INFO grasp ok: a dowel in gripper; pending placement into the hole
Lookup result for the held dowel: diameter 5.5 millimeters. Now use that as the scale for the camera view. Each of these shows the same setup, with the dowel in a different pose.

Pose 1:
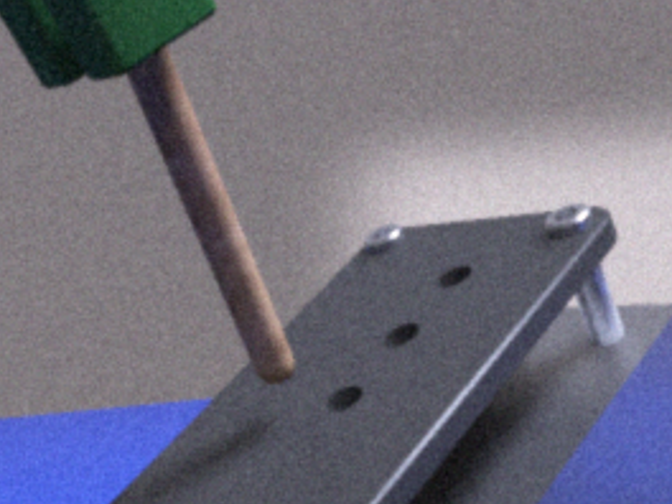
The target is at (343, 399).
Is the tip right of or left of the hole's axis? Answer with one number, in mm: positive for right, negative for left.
-6

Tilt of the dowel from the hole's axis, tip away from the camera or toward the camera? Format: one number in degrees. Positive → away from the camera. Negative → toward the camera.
1.8

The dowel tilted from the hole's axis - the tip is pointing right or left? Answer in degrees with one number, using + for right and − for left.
-6.2

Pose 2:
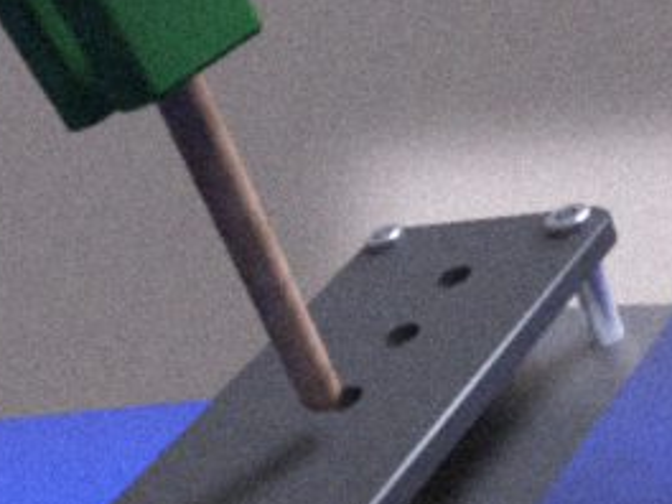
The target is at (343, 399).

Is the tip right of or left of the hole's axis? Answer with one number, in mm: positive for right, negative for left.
-2

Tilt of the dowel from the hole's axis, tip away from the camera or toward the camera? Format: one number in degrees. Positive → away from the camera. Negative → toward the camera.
9.1

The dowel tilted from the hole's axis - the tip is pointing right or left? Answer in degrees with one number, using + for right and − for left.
-3.1

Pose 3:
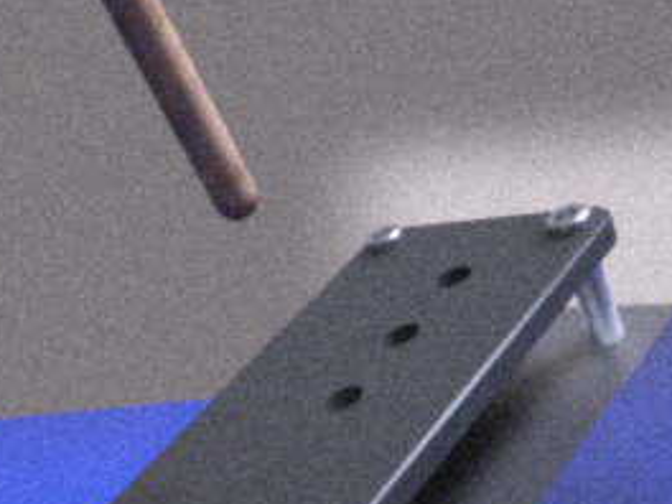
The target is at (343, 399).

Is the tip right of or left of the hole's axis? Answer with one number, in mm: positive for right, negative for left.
0

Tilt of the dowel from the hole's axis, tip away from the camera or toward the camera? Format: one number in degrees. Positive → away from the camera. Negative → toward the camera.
0.0

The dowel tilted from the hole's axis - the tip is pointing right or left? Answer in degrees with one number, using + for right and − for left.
0.0

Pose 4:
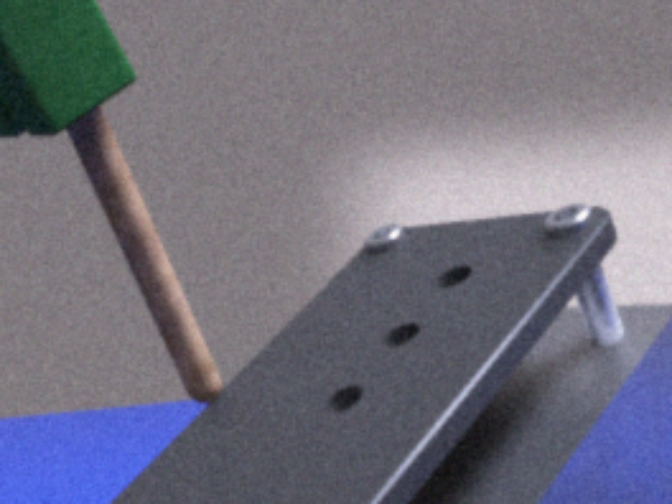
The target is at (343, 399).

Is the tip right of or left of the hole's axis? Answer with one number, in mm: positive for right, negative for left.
-17

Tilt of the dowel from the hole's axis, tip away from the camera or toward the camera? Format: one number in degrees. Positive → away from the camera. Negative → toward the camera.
-2.9

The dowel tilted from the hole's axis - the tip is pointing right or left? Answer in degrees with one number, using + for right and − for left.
-7.2

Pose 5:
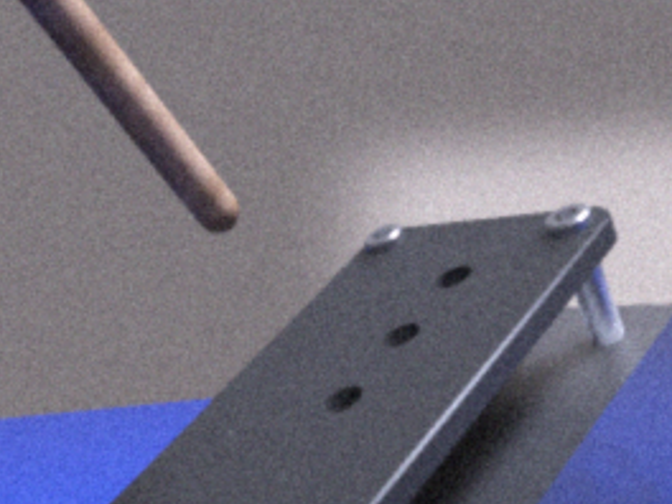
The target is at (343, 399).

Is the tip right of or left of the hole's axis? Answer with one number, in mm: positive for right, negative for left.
-2

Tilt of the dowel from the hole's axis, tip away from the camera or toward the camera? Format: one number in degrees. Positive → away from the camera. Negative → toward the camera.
0.1

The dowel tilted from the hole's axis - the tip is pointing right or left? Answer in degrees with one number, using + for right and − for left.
9.5
